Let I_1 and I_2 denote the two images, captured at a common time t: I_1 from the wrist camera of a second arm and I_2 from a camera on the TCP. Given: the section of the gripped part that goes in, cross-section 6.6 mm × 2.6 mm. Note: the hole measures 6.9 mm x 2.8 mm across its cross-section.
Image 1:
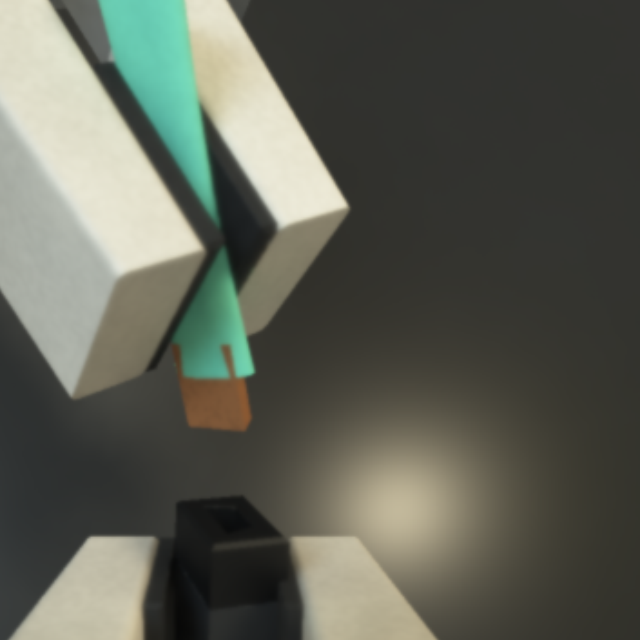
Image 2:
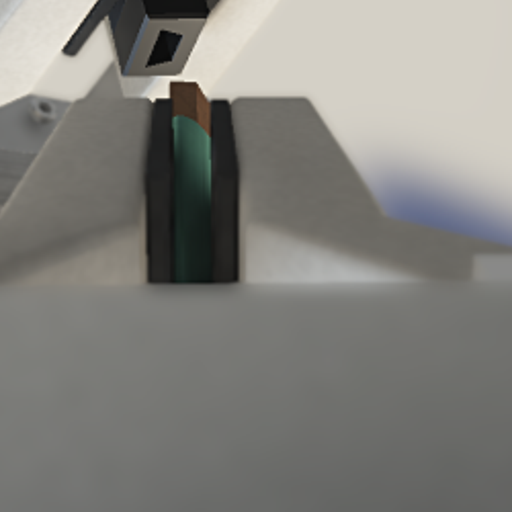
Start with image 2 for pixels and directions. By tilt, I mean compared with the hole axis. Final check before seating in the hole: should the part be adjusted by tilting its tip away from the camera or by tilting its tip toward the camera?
It should be adjusted by tilting its tip 5° toward the camera.
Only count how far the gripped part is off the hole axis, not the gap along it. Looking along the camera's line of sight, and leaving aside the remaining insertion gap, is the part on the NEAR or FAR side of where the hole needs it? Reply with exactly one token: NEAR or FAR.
NEAR
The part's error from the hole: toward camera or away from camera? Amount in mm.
Toward camera, 2.7 mm.
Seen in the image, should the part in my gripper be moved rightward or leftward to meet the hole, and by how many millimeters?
Leftward, 1.4 mm
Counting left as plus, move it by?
1.4 mm
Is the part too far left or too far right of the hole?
right
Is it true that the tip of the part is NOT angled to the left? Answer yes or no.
yes
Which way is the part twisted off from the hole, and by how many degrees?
Counterclockwise, 36°
